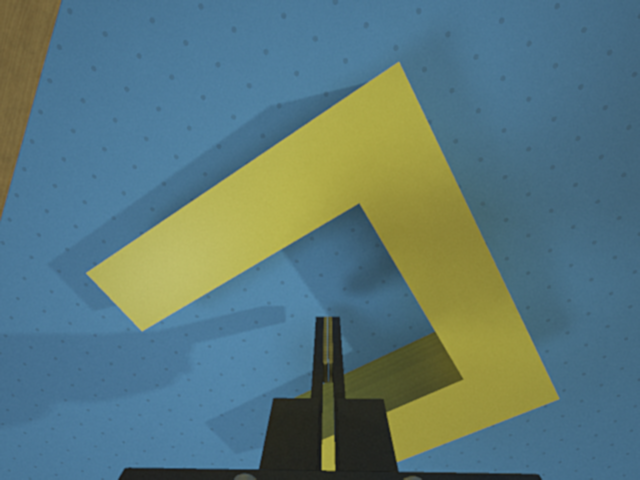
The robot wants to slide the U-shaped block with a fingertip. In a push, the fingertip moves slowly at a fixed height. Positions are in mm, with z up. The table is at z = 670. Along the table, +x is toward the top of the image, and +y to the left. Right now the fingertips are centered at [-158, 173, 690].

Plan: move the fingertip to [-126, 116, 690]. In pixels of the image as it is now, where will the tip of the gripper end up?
[471, 261]

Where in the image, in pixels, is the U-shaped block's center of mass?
[361, 303]

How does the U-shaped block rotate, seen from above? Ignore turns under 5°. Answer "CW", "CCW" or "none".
none
